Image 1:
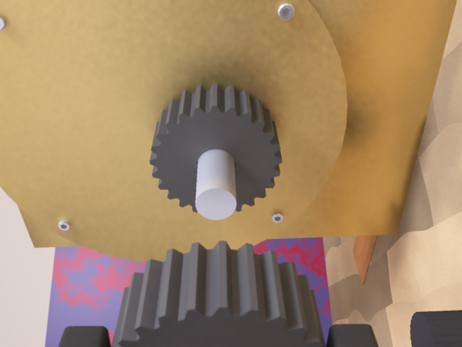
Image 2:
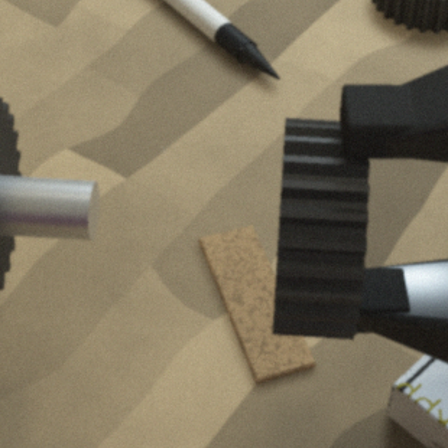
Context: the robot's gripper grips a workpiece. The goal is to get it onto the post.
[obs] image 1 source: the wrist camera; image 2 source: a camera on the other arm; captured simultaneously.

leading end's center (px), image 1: (218, 310)
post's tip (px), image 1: (215, 204)
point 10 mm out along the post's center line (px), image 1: (215, 224)
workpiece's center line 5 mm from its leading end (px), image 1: (219, 326)
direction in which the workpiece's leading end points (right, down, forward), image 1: [-0.02, -0.59, 0.81]
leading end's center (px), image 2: (278, 225)
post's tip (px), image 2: (94, 210)
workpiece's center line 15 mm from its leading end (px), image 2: (344, 229)
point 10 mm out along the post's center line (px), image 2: (137, 213)
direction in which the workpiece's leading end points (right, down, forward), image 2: [-1.00, -0.06, 0.01]
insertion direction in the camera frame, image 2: [-1.00, -0.06, 0.01]
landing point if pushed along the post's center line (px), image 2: (94, 214)
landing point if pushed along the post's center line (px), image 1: (218, 204)
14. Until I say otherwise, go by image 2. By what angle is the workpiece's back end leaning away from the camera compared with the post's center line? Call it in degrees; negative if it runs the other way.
0
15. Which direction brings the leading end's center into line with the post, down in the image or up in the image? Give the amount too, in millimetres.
up, 1 mm
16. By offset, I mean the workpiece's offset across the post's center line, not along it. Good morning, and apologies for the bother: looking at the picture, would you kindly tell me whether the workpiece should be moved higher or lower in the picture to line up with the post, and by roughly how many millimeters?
Higher, by 1 mm
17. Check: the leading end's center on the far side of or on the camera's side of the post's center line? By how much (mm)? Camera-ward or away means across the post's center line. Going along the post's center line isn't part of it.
far side, 1 mm
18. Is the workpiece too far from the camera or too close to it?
Too far from the camera, by 1 mm.
